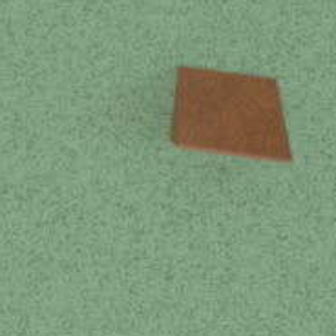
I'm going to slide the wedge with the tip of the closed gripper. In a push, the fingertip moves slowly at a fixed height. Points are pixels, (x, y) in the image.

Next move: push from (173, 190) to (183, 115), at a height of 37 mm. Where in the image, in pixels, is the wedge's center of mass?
(226, 121)

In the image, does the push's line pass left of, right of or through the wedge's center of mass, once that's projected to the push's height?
Left of it

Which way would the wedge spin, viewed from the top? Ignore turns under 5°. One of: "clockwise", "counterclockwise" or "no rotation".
clockwise
